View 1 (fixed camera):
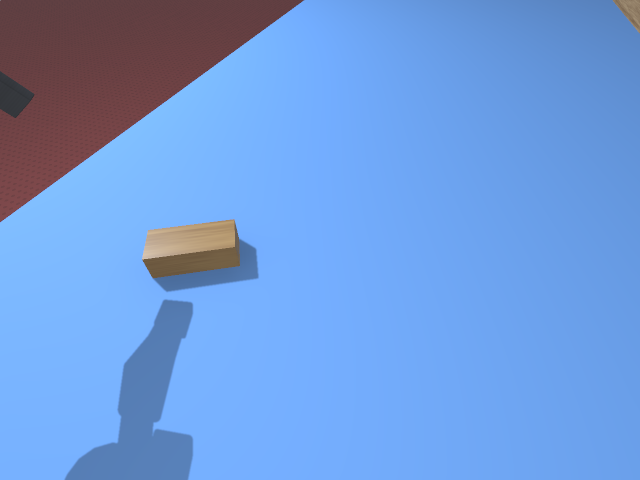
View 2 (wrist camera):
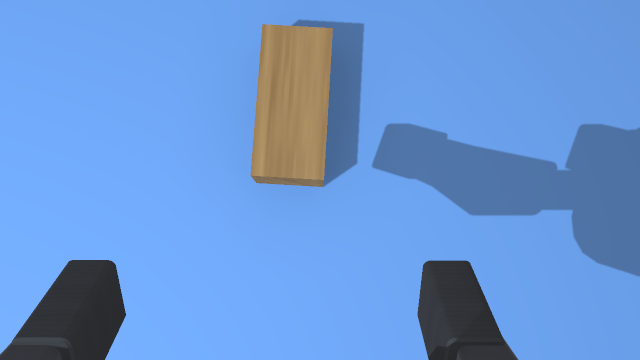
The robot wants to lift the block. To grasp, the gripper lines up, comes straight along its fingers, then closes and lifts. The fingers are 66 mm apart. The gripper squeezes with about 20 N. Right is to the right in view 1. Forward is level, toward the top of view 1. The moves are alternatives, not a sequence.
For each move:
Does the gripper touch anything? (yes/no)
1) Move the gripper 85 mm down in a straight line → no
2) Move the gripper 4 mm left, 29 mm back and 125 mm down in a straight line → yes
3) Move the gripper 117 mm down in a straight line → yes
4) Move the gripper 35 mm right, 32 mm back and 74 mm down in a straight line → no
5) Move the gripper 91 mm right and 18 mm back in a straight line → no
